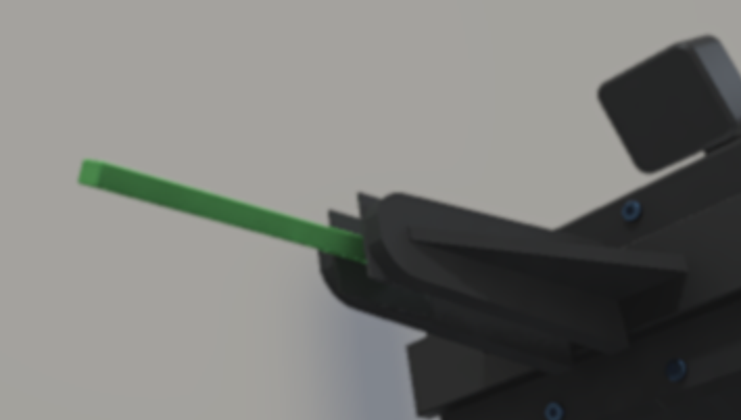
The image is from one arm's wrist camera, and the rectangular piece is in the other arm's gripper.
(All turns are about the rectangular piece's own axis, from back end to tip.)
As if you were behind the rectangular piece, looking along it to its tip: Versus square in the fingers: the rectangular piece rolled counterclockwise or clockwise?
Counterclockwise
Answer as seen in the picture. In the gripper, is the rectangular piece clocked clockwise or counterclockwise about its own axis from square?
Clockwise
